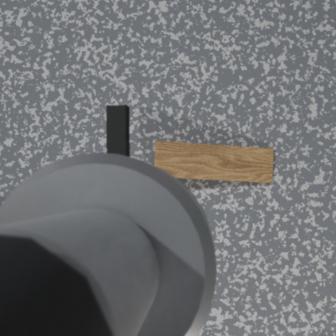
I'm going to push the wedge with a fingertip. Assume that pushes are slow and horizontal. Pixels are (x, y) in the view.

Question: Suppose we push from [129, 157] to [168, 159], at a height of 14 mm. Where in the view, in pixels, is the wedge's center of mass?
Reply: [200, 161]

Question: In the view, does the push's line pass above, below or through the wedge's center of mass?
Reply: Through it

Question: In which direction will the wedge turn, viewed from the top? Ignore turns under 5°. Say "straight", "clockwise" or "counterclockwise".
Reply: straight
